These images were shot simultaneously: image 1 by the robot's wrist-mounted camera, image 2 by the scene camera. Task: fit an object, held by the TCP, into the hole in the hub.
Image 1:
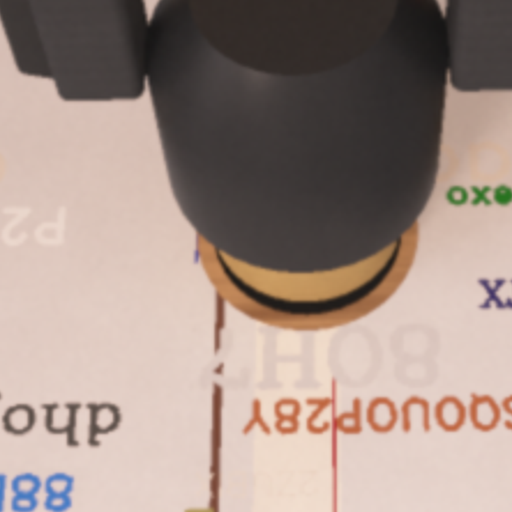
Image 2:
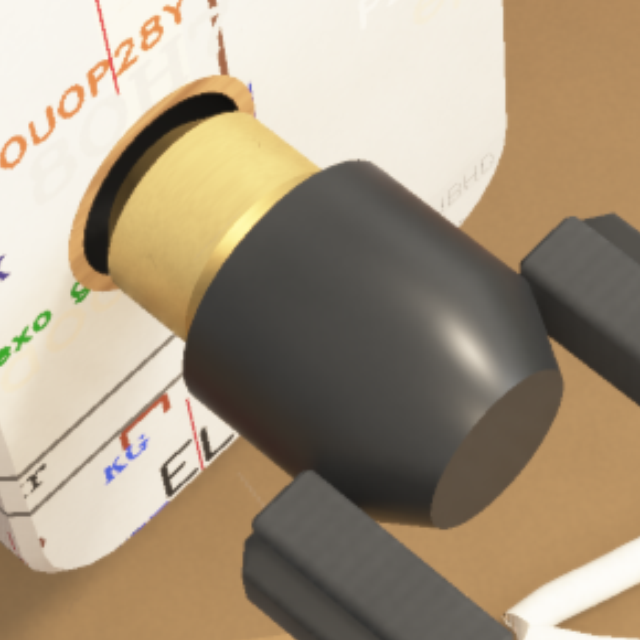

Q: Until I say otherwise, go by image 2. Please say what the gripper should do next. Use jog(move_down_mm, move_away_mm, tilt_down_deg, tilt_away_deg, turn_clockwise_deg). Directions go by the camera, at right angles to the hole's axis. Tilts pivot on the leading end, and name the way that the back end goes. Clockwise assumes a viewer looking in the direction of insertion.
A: jog(0.0, 0.0, 0, 0, 0)
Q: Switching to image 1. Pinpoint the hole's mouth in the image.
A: (307,230)
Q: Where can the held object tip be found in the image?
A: (307,229)
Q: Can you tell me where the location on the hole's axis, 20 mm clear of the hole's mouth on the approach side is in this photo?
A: (300,115)
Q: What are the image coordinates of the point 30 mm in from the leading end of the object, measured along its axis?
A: (296,43)
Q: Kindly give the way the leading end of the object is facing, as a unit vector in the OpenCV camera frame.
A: [0.00, 0.48, 0.88]
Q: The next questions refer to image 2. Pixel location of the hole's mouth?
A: (163,184)
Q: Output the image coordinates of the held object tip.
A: (164,185)
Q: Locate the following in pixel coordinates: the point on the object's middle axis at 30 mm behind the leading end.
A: (434,399)
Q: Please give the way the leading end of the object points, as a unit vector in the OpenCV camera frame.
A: [-0.74, -0.59, 0.31]
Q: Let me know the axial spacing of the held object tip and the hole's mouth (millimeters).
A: 0.1 mm
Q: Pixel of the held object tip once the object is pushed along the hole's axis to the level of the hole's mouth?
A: (163,184)
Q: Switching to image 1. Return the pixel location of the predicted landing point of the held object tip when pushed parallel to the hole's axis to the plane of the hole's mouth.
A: (307,230)
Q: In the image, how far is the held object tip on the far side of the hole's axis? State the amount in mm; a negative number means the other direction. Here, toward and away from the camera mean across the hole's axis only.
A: 0.0
